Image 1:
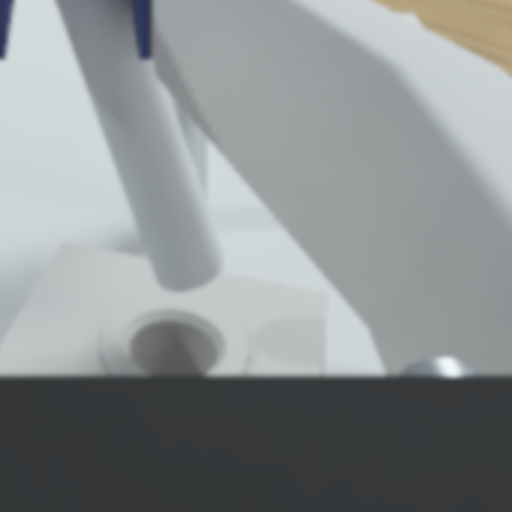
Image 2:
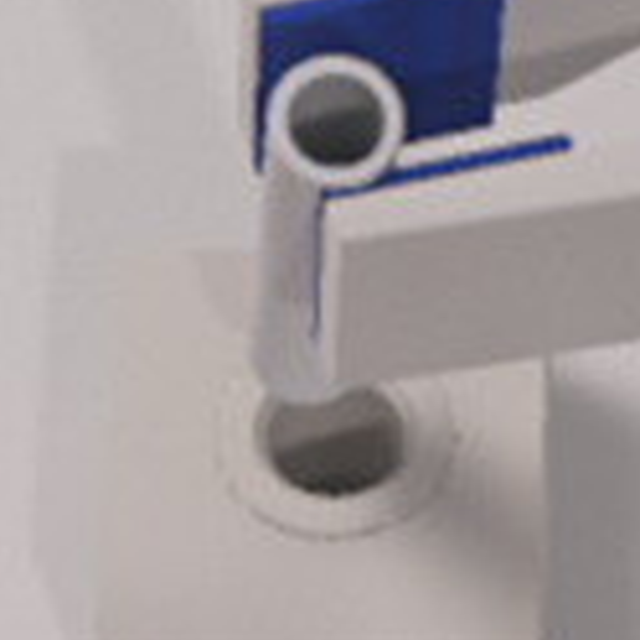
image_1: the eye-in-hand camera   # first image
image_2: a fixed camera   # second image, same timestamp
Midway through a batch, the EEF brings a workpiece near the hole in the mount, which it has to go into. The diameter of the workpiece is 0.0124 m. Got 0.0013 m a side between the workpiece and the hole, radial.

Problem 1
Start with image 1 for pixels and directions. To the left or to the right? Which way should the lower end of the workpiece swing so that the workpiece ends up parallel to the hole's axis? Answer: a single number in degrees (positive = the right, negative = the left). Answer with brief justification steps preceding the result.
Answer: Lower end at (190, 266)
30 mm back along its center line: (133, 106)
If it were straight, that would be at (193, 96)
The difference has a component of 60.2 px to the left
At about 6.12 px/mm, that's 60.2 / 6.12 = 9.8 mm
Its top leans asin(9.8 / 30) = 19° that way, so its lower end points to the right
=> -19

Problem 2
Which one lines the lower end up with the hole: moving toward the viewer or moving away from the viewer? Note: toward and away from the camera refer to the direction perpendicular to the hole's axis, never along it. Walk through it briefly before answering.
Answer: Image 1: lower end at (190, 266), hole at (173, 342)
Image 2: lower end at (306, 346), hole at (335, 431)
Let g be the gap along the axis, d the offset away from image 1's camera, and s the offset to the right in image 1
s ≈ 2.6 mm
In image 1 it looks 11.4 mm out along the axis: 0.81 g + 0.59 d - 0.01 s = 11.4
In image 2 it looks -2.1 mm across the axis (right is positive): -1.0 d - 0.08 s = -2.1
Solving: g = 12.7 mm, d = 1.9 mm
=> toward

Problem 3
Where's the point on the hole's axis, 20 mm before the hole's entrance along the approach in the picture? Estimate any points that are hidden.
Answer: (175, 231)

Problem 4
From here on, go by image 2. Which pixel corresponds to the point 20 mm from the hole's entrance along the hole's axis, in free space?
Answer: (324, 323)

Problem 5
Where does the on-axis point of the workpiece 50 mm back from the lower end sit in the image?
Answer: (325, 205)

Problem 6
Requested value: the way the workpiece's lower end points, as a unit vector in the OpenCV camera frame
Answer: [-0.12, 0.21, 0.97]

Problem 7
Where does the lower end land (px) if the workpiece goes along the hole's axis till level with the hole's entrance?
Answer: (313, 413)

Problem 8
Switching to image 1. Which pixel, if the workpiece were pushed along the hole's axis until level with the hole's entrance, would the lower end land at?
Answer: (189, 336)

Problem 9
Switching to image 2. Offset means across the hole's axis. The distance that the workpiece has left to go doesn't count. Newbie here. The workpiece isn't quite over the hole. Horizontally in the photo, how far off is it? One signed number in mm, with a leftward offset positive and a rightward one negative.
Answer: +2.1 mm

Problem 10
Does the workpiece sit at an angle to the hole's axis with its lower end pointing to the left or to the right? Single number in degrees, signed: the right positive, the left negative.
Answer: -4

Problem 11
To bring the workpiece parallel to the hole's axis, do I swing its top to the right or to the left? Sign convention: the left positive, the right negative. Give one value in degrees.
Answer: 4
